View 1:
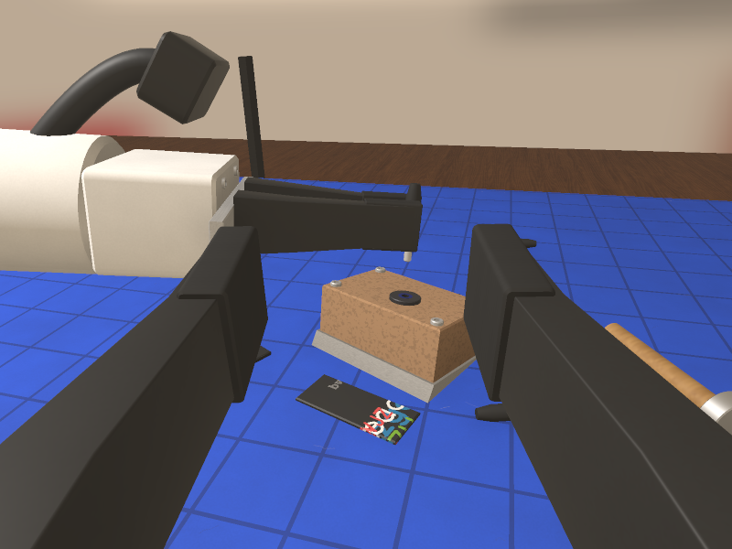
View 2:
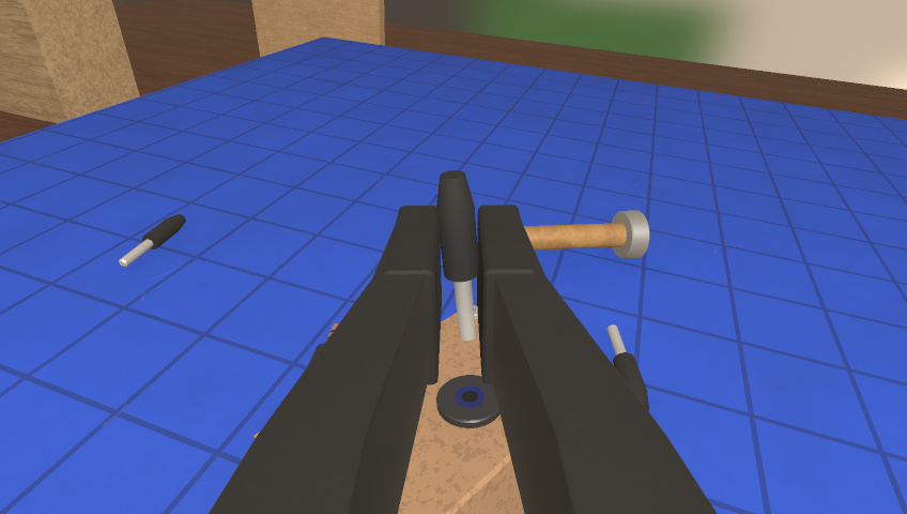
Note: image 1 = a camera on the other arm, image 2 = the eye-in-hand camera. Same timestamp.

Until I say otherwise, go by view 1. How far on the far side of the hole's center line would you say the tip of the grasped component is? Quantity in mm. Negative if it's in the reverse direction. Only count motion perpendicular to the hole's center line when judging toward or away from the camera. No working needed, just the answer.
-0.4
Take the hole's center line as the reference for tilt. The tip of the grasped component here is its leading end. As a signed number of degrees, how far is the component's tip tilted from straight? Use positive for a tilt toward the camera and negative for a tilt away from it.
+2°
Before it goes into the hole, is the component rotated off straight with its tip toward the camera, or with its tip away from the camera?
It's rotated with its tip toward the camera.
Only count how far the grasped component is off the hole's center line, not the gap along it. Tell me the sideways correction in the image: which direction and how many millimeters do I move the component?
Right, 1.1 mm
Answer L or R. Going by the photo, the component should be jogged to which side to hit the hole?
R
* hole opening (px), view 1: (405, 295)
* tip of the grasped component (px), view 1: (407, 261)
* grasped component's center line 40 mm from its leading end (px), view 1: (415, 185)
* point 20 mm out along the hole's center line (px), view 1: (409, 260)
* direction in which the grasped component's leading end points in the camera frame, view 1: [-0.07, 0.96, 0.28]
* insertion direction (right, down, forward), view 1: [-0.07, 0.94, 0.33]
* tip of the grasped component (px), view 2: (467, 337)
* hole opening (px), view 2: (469, 396)
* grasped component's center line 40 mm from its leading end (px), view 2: (452, 178)
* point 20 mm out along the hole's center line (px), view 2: (467, 334)
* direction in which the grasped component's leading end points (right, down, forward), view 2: [0.09, 0.88, 0.47]
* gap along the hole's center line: 19.8 mm
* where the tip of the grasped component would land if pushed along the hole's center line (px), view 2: (470, 399)
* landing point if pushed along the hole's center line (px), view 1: (403, 295)
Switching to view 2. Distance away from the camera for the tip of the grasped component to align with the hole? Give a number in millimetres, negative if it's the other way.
1.1
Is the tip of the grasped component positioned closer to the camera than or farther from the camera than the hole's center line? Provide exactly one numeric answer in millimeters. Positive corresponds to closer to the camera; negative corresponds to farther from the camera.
1.1
